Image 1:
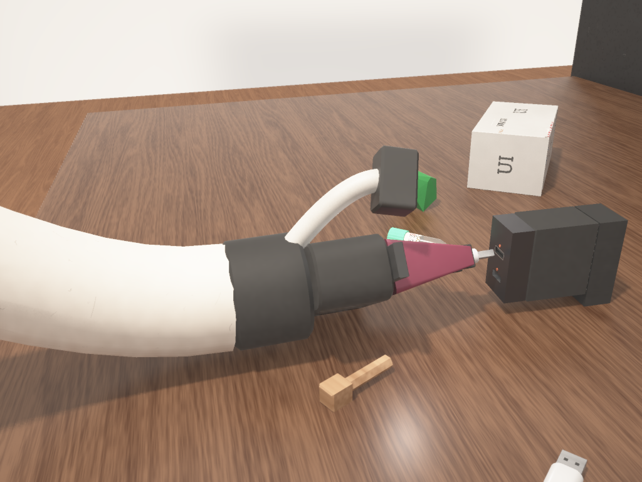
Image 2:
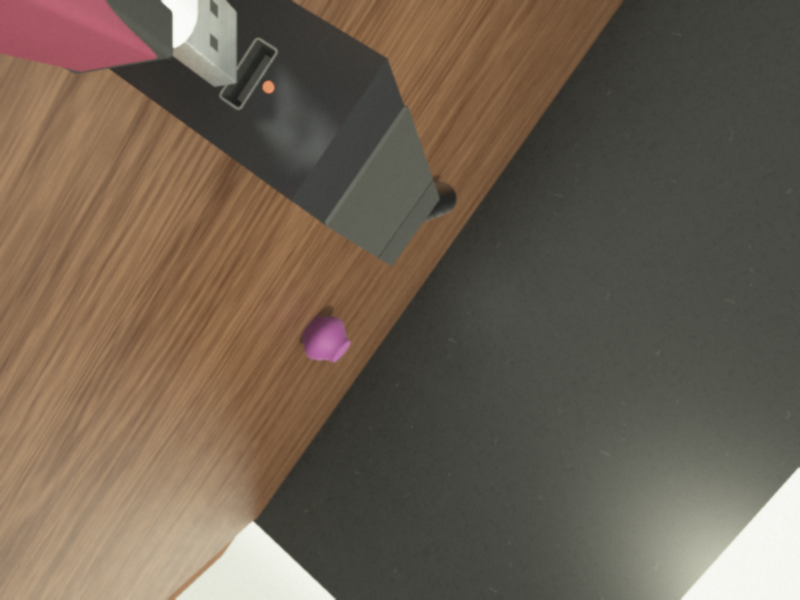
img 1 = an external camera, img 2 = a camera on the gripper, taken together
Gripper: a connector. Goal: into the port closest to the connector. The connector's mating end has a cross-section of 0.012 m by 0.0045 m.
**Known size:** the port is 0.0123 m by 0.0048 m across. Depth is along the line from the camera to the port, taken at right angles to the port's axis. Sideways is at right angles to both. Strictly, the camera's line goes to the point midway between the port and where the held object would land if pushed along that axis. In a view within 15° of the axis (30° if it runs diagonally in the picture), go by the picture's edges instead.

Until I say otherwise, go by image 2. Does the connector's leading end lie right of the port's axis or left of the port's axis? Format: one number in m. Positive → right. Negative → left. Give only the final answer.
0.0000
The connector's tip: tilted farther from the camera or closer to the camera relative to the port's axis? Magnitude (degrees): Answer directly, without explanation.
0 degrees
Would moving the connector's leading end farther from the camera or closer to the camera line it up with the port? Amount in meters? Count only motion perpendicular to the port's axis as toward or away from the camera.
0.0000 m
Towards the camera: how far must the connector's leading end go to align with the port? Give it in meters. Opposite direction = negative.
0.0000
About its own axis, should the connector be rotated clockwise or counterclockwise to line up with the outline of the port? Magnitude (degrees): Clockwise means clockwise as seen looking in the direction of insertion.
36 degrees clockwise
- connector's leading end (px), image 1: [490, 253]
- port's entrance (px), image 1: [499, 252]
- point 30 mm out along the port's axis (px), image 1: [457, 257]
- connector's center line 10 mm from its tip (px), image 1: [476, 255]
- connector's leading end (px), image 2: [225, 50]
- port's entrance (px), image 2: [248, 73]
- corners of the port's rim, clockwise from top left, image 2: [257, 38], [276, 51], [239, 108], [220, 95]
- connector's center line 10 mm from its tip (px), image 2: [180, 8]
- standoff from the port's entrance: 0.0067 m
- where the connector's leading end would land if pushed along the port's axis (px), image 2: [248, 73]
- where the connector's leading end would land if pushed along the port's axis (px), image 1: [499, 252]
